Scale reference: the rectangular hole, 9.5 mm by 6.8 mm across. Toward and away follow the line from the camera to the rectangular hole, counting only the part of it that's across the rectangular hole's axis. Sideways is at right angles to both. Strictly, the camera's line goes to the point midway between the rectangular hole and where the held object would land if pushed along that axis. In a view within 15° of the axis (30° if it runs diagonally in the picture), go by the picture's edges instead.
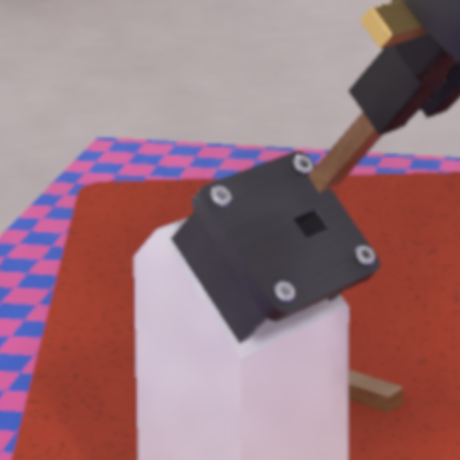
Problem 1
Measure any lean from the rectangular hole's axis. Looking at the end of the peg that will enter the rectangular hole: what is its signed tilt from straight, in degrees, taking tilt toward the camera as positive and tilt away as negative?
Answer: -3°

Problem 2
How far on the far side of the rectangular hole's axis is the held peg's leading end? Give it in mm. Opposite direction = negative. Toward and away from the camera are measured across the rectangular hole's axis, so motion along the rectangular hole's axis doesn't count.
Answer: 1.2

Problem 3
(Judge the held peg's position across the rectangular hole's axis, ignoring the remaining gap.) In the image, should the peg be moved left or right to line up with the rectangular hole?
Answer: Right

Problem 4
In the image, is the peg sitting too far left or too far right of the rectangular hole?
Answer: Left

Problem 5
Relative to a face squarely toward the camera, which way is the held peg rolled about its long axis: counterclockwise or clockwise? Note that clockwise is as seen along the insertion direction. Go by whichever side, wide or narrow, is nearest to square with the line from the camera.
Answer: Clockwise

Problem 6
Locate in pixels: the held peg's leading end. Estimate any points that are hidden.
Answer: [324, 179]

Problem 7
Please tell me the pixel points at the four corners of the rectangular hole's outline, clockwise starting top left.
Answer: [293, 218], [315, 209], [328, 227], [306, 237]

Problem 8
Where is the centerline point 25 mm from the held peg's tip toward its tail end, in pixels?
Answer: [364, 133]

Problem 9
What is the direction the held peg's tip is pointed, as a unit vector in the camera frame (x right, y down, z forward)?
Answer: [-0.54, 0.61, 0.58]

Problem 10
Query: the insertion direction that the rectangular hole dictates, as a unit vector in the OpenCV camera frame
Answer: [-0.57, 0.62, 0.53]

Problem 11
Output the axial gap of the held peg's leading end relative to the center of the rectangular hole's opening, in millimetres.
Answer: 15.4 mm

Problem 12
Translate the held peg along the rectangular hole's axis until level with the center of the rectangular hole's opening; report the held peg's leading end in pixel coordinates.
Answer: [298, 207]
